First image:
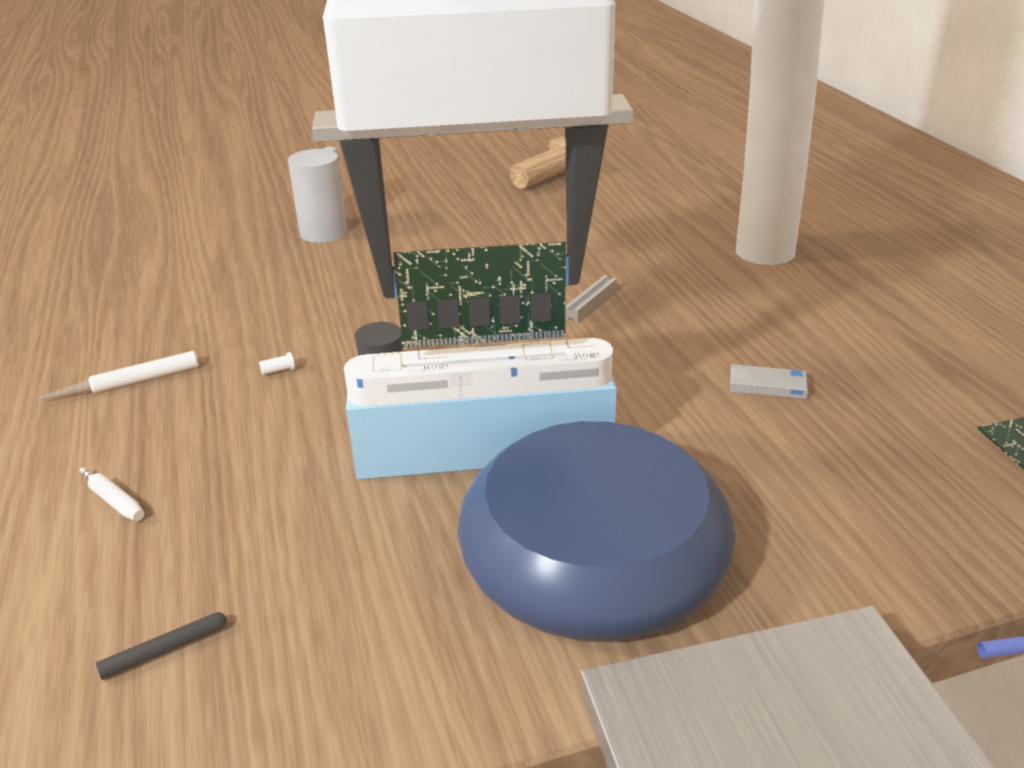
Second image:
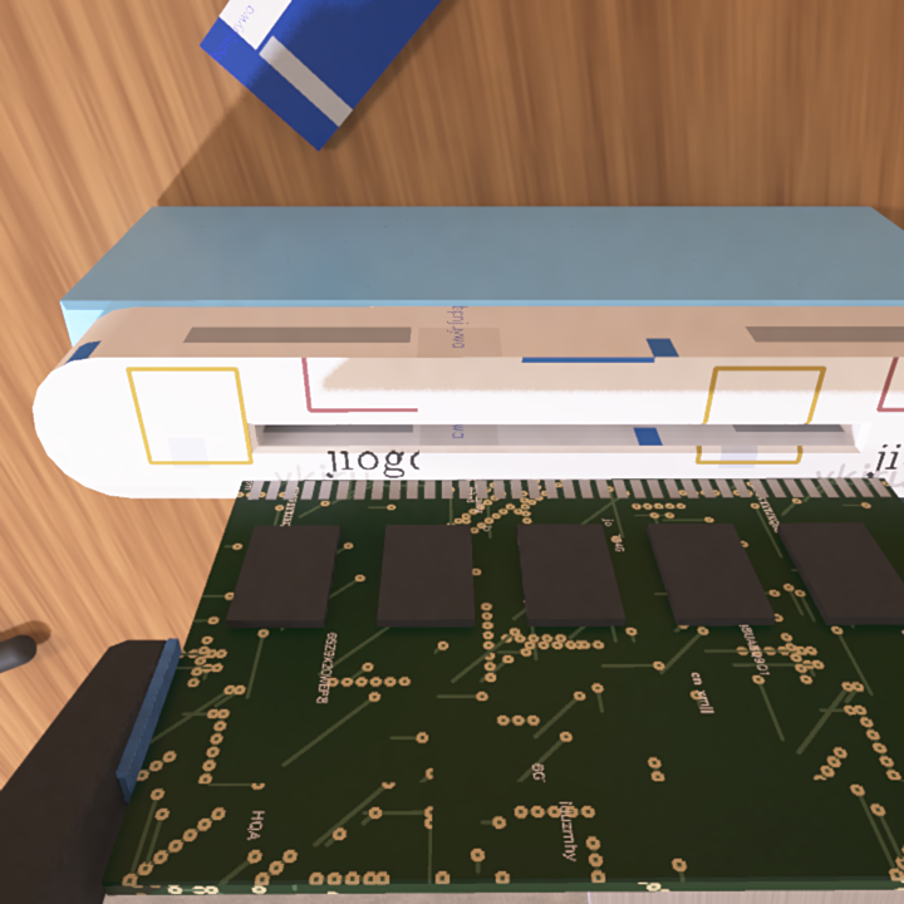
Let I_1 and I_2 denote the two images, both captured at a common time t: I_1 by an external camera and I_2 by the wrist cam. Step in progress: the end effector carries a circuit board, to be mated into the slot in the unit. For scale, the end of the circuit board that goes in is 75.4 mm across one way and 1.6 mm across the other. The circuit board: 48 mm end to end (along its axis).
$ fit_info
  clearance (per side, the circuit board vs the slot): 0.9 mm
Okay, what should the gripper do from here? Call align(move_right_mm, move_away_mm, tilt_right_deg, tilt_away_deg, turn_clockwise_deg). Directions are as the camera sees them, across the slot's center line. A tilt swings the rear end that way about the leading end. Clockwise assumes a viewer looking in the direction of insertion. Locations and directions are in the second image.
align(0.5, -0.3, 0, 0, 0)
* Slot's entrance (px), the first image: [486, 358]
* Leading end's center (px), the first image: [484, 342]
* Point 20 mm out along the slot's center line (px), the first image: [484, 321]
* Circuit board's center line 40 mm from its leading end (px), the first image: [480, 264]
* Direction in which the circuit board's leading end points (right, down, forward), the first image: [0.02, 0.83, 0.55]
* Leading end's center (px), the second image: [563, 483]
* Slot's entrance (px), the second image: [558, 437]
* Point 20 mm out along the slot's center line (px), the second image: [578, 537]
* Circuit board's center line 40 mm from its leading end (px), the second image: [624, 782]
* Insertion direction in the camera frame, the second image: [0.00, -0.55, 0.83]
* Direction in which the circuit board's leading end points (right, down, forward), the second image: [-0.01, -0.55, 0.83]
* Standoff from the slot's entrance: 9.4 mm
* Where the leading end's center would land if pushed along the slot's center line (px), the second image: [554, 440]
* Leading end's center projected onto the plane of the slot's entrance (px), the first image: [485, 359]

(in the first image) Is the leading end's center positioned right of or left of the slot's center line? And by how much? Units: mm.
Left, 0.4 mm

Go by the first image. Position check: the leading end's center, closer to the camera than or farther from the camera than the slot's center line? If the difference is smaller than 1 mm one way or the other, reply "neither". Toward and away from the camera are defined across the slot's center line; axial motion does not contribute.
neither

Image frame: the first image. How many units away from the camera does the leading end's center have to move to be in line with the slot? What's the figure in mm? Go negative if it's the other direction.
+0.4
